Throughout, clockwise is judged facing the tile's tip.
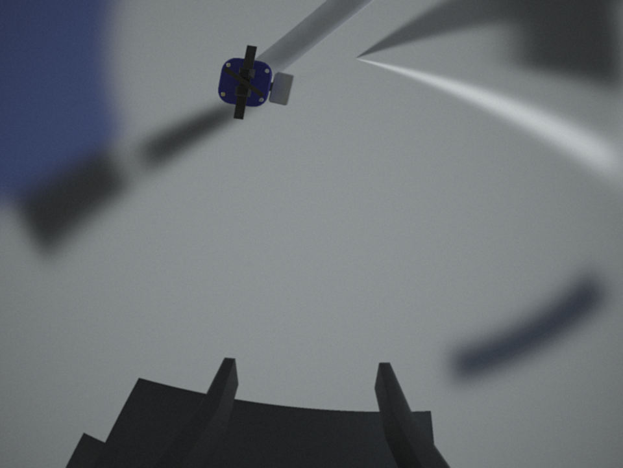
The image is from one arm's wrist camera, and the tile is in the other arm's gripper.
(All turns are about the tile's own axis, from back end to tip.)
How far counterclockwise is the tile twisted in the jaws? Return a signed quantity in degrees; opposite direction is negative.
-27
